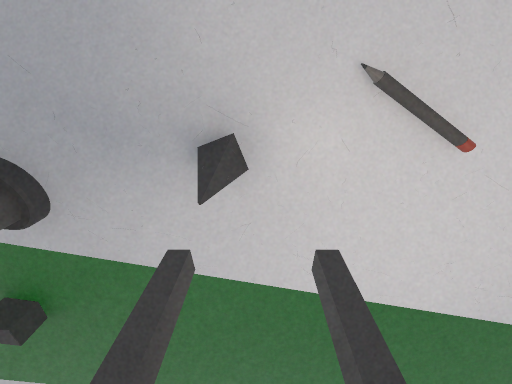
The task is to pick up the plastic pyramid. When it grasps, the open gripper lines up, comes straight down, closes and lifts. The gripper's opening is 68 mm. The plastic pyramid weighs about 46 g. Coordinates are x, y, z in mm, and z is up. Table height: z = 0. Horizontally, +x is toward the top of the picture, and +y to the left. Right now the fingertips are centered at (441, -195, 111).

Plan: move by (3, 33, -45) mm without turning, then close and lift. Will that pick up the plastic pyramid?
No.
